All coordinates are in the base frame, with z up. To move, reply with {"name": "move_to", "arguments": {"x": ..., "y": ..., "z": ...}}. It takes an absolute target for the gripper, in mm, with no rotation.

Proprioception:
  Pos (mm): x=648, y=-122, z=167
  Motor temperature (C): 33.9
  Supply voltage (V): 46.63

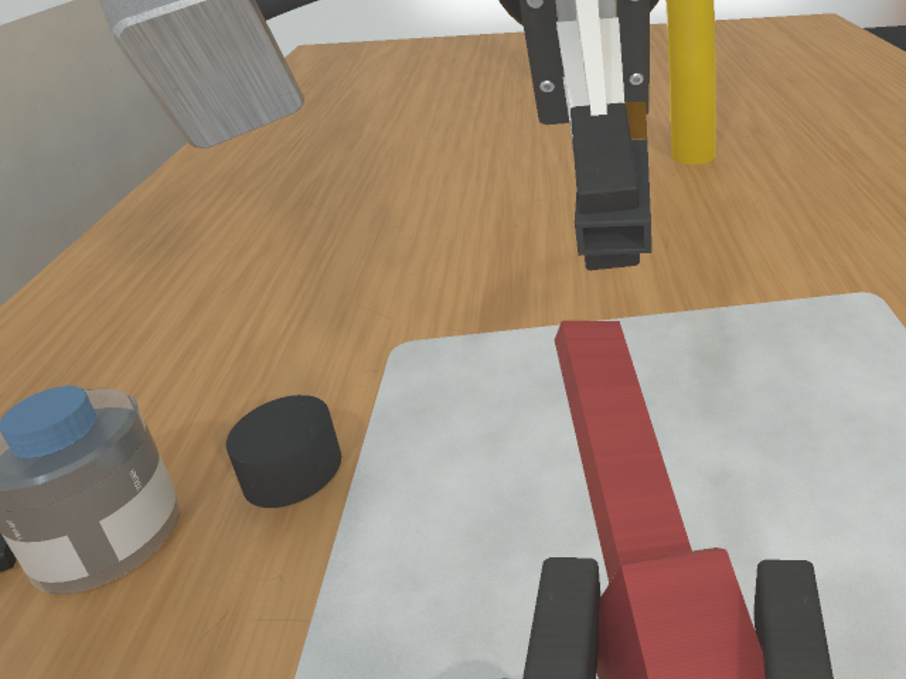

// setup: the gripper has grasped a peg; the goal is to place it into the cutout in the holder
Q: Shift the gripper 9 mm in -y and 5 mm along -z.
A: {"name": "move_to", "arguments": {"x": 648, "y": -131, "z": 162}}
